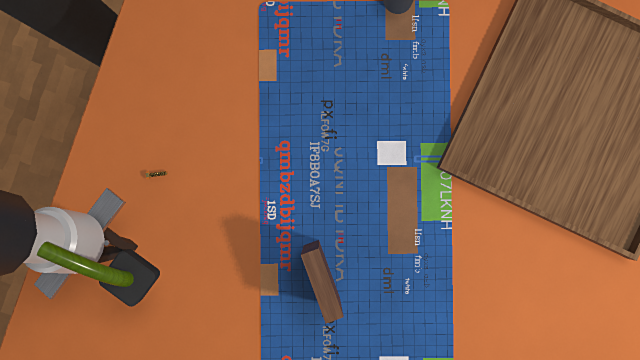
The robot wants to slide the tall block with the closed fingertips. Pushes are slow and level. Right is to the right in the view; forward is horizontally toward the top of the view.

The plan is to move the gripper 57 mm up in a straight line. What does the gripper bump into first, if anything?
Nothing
